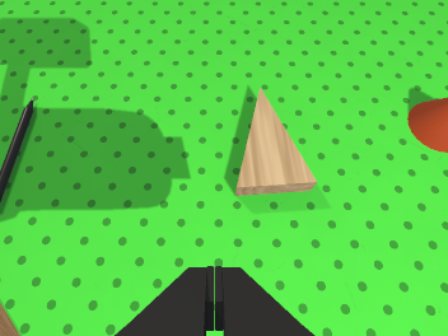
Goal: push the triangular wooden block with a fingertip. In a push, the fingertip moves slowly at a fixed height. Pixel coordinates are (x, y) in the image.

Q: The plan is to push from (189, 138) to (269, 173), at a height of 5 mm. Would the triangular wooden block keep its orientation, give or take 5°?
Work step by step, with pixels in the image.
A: In the image, it goes mostly right.
The center of mass is at (269, 153).
The push's line passes below the center of mass.
Pushing right, below the center of mass, turns it counterclockwise.
Answer: No
